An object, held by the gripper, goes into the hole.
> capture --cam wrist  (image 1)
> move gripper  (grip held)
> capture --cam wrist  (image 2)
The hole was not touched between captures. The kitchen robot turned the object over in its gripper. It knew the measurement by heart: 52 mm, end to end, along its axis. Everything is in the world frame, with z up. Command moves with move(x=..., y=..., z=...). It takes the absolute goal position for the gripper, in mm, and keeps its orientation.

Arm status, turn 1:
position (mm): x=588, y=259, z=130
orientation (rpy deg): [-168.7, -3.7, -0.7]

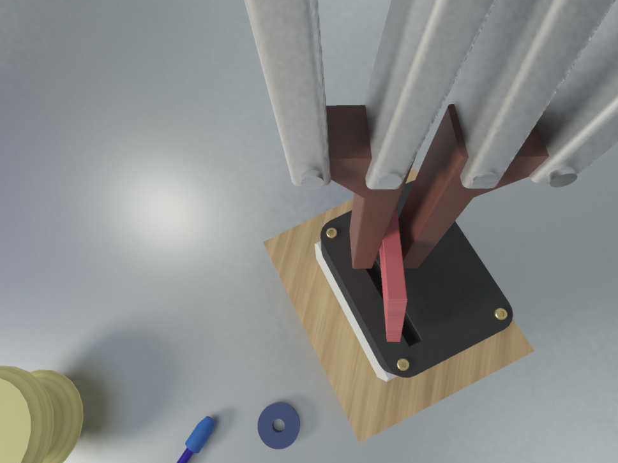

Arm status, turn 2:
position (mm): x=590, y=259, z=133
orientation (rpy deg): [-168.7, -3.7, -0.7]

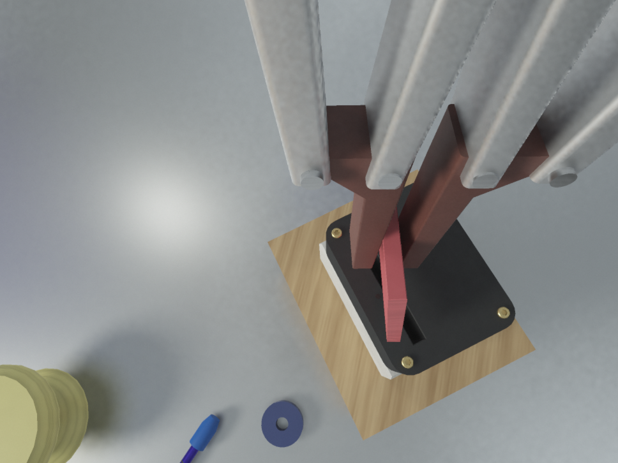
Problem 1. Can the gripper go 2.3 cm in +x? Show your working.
Now at x=590, y=259, z=133
Move by x=23, y=0, z=0
x: 590 + 23 = 613
y: 259 + 0 = 259
z: 133 + 0 = 133
So: move(x=613, y=259, z=133)
